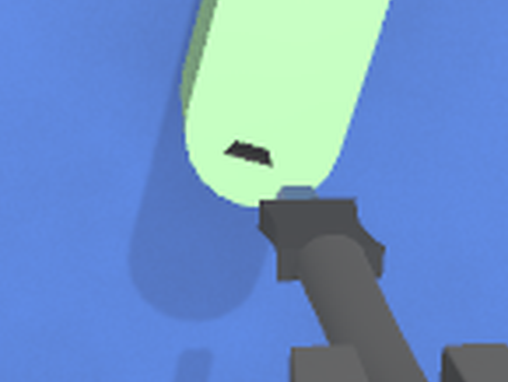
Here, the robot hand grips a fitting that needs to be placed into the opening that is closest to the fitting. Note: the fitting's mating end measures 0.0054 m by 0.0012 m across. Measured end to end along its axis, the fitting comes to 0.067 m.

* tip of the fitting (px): (296, 190)
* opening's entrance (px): (249, 152)
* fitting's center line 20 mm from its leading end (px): (326, 254)
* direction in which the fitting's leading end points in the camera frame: [-0.07, -0.48, 0.87]
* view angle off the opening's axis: 14°

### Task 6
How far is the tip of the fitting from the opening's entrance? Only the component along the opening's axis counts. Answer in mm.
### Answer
Can't tell exactly from nearly end-on: about 0 to 15 mm. A look from the side would settle it.
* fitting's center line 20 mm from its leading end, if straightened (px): (316, 238)
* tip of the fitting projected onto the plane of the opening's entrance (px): (286, 168)

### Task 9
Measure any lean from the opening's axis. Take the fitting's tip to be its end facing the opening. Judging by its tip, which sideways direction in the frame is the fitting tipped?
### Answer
Left

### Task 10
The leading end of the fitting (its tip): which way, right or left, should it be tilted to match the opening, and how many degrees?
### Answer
Right, 3°

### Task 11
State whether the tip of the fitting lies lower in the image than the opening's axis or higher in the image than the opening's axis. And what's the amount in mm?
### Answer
lower, 2 mm

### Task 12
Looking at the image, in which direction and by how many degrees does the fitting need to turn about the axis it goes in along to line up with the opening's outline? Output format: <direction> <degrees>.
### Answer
clockwise 16

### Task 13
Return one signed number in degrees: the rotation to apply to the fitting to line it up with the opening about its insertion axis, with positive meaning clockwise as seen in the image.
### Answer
16

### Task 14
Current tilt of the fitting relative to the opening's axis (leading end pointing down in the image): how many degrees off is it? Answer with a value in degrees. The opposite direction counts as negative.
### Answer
-5

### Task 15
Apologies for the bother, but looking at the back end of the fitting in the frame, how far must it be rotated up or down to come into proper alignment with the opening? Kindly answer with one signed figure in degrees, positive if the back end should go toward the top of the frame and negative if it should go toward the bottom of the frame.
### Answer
+5°
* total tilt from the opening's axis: 6°
